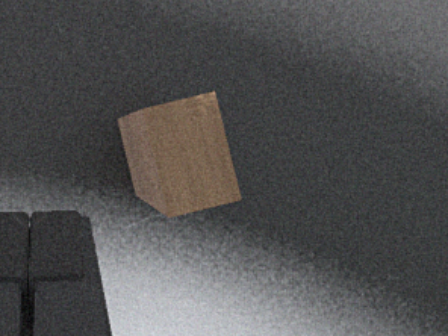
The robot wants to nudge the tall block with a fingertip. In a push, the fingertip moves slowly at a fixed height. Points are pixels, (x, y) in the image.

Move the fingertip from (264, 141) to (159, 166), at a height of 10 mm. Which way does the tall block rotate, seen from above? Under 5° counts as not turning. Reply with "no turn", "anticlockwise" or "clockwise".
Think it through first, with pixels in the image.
In the image, it goes mostly left.
The center of mass is at (168, 152). Projected to the push's height, it's at (156, 151).
The push's line passes below the center of mass.
Pushing left, below the center of mass, turns it clockwise.
Answer: clockwise
